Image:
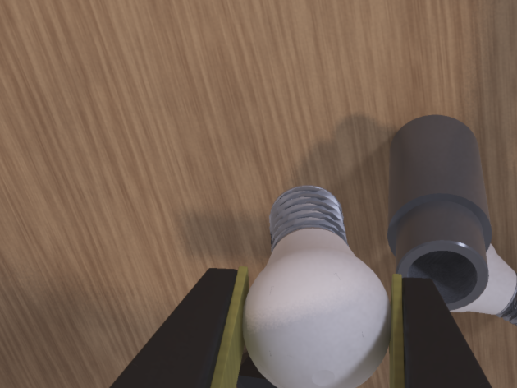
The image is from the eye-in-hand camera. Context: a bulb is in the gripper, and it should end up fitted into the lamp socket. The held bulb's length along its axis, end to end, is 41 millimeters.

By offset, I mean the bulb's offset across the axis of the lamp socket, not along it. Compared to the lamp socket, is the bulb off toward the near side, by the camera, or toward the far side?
Toward the near side, 25.4 mm.
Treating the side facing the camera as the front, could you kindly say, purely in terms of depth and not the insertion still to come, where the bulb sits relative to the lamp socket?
In front of it
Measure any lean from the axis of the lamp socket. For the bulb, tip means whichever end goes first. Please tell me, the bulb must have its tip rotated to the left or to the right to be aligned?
To the right.
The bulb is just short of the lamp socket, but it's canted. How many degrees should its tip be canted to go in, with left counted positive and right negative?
-9°
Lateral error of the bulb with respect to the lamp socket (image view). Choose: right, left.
Left
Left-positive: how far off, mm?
28.0 mm
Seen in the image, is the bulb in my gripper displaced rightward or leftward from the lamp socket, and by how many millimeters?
Leftward, 28.0 mm
